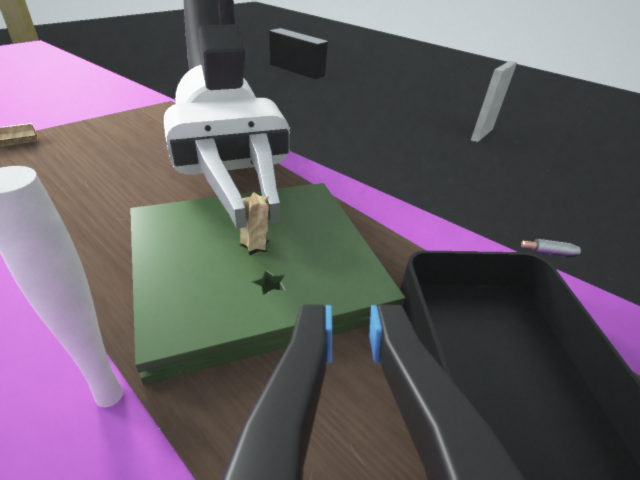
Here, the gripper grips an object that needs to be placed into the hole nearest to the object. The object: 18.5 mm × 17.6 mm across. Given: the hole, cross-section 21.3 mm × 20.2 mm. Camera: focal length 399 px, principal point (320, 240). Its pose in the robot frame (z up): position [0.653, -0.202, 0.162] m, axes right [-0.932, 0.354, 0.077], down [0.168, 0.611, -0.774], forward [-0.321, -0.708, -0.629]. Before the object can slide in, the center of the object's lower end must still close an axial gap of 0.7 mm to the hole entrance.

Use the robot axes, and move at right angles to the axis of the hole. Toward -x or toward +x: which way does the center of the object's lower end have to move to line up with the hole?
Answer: -x

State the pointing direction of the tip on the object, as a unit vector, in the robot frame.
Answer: [0.07, 0.00, -1.00]

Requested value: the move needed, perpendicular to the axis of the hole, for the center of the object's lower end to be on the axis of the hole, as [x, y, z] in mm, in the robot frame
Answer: [-1.1, 0.1, 0.0]

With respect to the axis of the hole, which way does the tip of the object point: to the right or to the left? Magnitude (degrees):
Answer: Left, 4°

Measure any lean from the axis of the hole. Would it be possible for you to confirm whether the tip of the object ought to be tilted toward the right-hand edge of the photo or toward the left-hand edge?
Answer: It ought to be tilted toward the right-hand edge.
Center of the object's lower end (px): (254, 244)
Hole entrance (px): (255, 245)
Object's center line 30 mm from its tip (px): (256, 208)
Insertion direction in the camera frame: [-0.08, 0.77, 0.63]
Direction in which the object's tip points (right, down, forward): [-0.14, 0.79, 0.60]
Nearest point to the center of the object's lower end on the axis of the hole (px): (255, 244)
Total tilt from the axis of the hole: 4°
